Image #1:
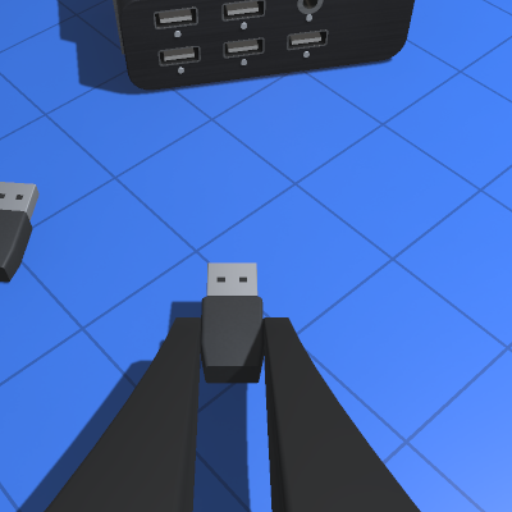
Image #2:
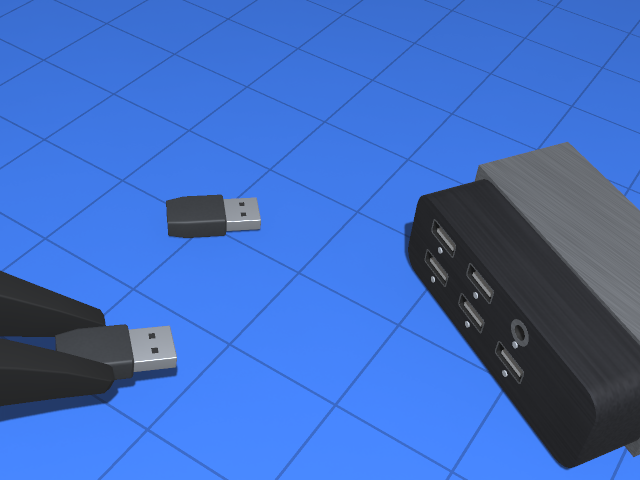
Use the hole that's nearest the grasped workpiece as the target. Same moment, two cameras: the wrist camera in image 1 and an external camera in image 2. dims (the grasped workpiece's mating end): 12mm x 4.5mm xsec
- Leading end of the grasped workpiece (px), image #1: (232, 268)
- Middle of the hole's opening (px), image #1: (179, 56)
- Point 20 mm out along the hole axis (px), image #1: (188, 96)
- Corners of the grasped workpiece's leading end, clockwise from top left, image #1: (207, 262), (256, 262), (256, 274), (208, 274)
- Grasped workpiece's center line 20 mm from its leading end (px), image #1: (232, 332)
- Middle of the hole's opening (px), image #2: (436, 268)
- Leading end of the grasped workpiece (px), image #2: (173, 346)
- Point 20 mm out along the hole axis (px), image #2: (382, 284)
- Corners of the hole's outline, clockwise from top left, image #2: (427, 249), (447, 275), (444, 286), (425, 260)
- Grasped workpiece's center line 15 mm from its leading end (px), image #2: (119, 351)
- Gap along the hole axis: 89 mm
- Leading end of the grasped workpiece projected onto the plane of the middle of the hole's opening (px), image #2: (440, 264)
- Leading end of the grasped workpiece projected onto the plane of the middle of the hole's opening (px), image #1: (183, 47)
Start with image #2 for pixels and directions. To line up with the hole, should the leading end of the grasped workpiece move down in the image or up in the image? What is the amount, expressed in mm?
Down, 1 mm
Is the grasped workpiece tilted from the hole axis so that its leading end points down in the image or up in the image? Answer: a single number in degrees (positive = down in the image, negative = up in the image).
10.9
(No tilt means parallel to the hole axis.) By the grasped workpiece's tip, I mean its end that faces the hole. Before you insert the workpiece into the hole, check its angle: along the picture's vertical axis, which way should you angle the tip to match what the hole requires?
Up
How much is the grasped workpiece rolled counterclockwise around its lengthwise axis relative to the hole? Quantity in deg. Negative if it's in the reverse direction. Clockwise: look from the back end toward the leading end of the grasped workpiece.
-1.5
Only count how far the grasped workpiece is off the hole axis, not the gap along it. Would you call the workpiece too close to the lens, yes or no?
Yes
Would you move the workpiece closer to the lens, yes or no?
No
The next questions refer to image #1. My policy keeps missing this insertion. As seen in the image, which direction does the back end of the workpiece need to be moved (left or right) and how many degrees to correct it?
Right, 9.0 degrees
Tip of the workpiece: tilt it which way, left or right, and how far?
9.0° to the left
